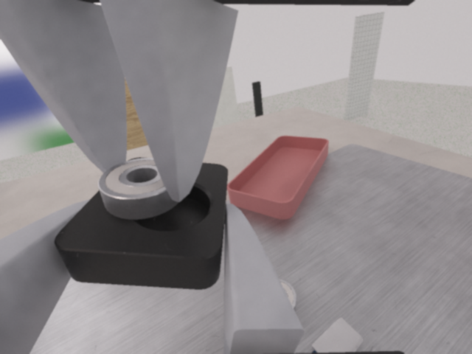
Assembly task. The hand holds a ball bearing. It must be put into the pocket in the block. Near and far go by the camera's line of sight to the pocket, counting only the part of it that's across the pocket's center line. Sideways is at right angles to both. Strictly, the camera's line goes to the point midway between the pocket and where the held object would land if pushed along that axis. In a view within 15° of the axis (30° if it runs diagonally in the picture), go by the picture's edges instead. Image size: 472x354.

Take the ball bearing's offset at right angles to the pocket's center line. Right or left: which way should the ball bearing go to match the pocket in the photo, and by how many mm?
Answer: Right, 10 mm
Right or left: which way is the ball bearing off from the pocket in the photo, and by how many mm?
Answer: Left, 10 mm
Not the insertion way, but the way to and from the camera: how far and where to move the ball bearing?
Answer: 6 mm closer to the camera
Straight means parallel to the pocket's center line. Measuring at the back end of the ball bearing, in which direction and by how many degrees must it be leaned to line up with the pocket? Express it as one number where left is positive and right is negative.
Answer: -2°
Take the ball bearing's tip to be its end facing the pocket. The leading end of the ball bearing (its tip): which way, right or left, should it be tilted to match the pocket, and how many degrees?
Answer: Left, 2°
